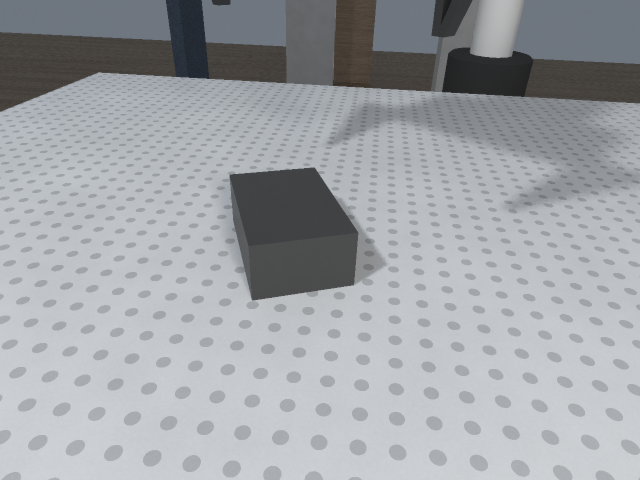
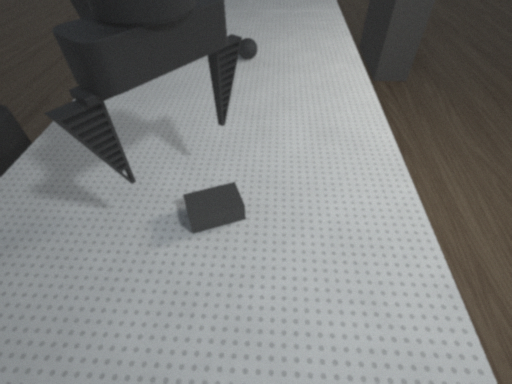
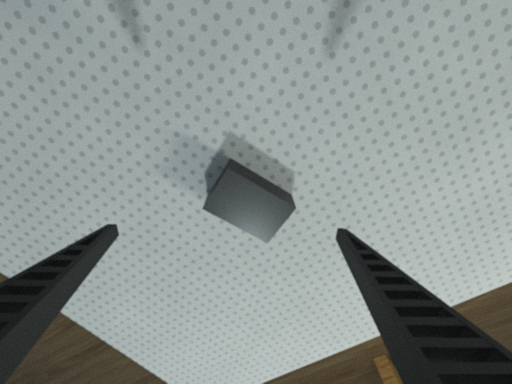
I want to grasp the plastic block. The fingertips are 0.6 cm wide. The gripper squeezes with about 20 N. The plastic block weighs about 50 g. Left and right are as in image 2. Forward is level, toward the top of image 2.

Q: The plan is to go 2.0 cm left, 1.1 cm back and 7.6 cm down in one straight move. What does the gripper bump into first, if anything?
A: Nothing
